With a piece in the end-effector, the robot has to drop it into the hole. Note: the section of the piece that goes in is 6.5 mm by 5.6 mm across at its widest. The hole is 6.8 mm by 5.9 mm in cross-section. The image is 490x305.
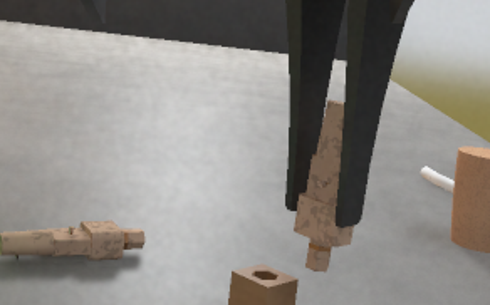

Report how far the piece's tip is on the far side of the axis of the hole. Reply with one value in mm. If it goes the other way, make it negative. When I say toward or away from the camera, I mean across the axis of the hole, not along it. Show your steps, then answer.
Leading end at (316, 267), hole at (265, 275)
Gap along the axis ≈ 1.5 mm
Pushed straight in, it lands at (316, 273)
Its miss has a component of 9.1 px farther from the camera
Scale that way ≈ 1.31 px/mm
Offset = 9.1 / 1.31 = 6.9 mm
=> 6.9
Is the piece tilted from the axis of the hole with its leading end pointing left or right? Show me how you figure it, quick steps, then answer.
Leading end at (316, 267)
30 mm back along its center line: (335, 155)
If it were straight, that would be at (331, 155)
The difference has a component of 4.3 px right
At about 3.94 px/mm, that's 4.3 / 3.94 = 1.1 mm
Its top leans asin(1.1 / 30) = 2° that way, so its leading end points left
=> Left
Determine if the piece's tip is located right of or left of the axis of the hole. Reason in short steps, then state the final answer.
Leading end at (316, 267), hole at (265, 275)
Gap along the axis ≈ 1.5 mm
Pushed straight in, it lands at (316, 273)
Its miss has a component of 50.4 px right
Scale that way ≈ 3.92 px/mm
Offset = 50.4 / 3.92 = 12.9 mm
=> Right
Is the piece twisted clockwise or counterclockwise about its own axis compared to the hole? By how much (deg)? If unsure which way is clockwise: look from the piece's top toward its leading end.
Can't tell exactly from this view: probably between 26 degrees clockwise and 5 degrees counterclockwise. A closer look or another angle would help.
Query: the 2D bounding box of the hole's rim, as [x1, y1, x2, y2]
[252, 270, 277, 279]
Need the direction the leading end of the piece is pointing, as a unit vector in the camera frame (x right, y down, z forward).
[-0.15, 0.98, 0.10]
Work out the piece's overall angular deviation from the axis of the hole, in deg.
2
